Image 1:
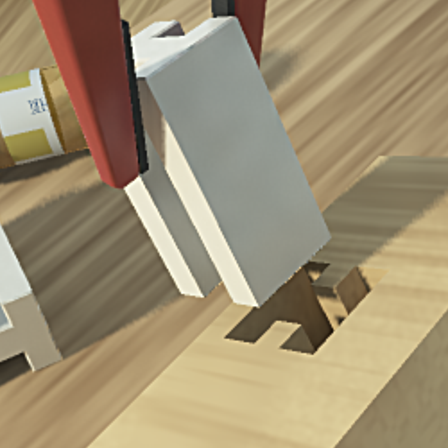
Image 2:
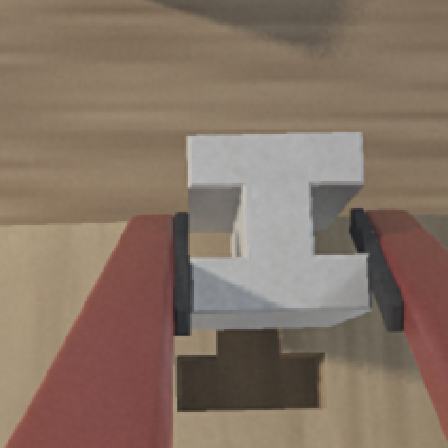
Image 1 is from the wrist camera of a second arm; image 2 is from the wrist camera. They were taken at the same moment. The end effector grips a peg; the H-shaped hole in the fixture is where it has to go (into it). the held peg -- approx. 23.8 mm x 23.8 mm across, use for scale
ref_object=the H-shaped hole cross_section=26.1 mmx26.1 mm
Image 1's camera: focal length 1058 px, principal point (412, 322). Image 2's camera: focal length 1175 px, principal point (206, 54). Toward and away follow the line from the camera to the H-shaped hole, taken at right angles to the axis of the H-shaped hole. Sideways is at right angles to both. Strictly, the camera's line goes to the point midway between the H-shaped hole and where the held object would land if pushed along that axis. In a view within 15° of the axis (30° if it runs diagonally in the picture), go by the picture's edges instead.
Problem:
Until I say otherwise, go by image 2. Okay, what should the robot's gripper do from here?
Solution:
Tilt the peg's back end 2.1° left, pivoting on its tip. Move the peg 2 mm left and 12 mm down in the image. Then slide it straight in.
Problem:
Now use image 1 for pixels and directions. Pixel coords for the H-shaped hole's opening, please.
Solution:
(305, 304)
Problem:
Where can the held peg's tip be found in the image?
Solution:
(257, 267)
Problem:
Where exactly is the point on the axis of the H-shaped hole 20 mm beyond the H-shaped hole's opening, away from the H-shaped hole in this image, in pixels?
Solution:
(264, 225)
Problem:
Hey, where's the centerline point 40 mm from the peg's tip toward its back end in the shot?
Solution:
(173, 96)
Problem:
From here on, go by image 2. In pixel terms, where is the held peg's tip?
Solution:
(258, 258)
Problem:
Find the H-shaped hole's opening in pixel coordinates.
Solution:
(249, 333)
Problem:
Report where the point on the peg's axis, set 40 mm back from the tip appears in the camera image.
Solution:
(273, 230)
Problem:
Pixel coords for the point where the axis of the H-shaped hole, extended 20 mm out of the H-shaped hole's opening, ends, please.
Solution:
(250, 326)
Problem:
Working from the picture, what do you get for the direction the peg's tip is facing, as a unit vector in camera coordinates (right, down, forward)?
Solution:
[-0.01, 0.27, 0.96]
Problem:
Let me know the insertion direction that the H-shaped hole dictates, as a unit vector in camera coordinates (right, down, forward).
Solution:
[0.02, 0.29, 0.96]
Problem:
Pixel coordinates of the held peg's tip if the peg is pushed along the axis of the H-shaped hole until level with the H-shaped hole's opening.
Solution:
(257, 263)
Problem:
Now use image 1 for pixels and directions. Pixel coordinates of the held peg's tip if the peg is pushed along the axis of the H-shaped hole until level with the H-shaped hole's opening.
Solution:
(270, 292)
